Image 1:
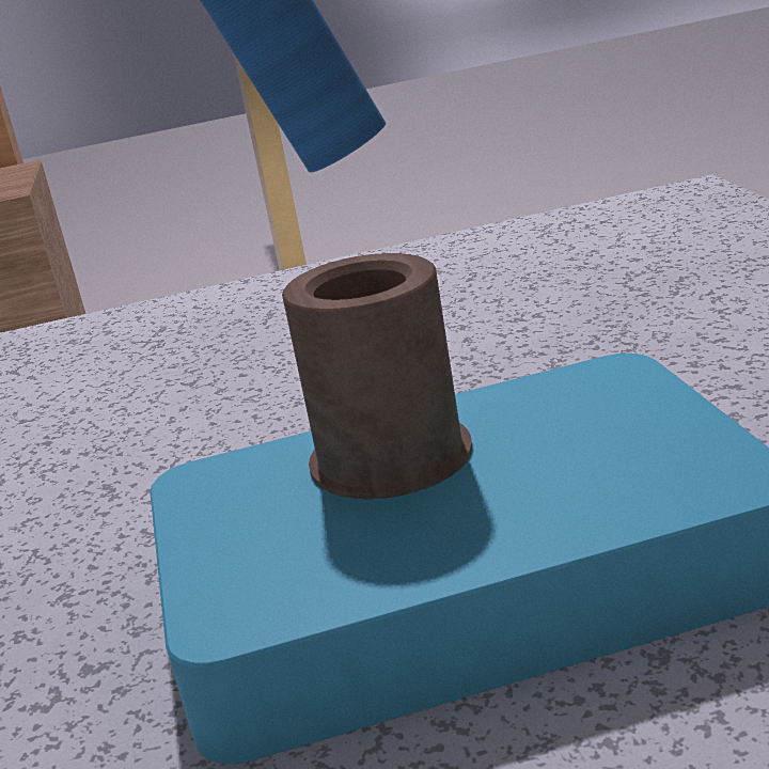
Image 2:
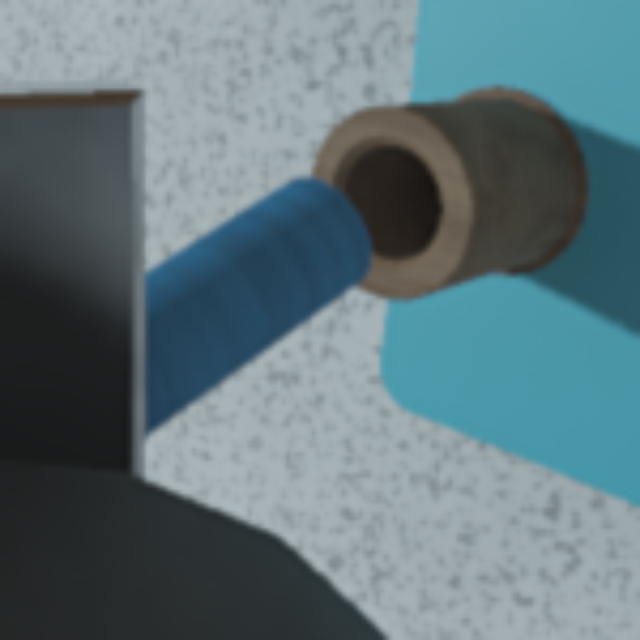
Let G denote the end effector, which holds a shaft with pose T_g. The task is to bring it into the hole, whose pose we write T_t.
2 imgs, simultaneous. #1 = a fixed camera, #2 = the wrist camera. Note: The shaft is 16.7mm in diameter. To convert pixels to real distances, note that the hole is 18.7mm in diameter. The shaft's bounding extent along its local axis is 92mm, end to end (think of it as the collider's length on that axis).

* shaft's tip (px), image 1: (346, 147)
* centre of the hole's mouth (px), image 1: (358, 279)
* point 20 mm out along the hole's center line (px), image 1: (340, 181)
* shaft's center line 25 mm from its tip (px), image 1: (271, 24)
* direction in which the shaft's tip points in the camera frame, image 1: [0.52, 0.79, 0.34]
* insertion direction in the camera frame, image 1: [0.16, 0.90, 0.41]
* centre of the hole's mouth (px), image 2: (386, 204)
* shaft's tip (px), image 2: (324, 232)
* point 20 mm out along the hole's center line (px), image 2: (312, 219)
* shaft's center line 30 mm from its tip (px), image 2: (160, 343)
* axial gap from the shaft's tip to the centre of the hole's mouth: 27.8 mm
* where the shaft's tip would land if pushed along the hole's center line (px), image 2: (429, 208)
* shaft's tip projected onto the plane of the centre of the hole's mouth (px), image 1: (372, 289)
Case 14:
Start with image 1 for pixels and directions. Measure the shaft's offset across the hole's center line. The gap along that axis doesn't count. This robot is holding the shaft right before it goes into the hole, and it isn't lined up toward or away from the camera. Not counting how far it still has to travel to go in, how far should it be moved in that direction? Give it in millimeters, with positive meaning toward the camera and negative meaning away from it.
-7.4 mm
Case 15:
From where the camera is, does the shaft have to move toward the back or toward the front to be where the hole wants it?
back
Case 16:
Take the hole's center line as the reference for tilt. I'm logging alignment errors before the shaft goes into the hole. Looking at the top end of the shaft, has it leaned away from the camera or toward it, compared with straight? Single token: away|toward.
away
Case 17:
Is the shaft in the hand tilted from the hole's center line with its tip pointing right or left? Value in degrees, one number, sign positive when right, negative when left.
21.6
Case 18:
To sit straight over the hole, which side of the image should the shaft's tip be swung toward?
Left
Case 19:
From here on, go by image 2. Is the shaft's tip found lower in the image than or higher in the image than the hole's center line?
lower
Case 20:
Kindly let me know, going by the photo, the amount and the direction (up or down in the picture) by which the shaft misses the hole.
Down, 2.0 mm
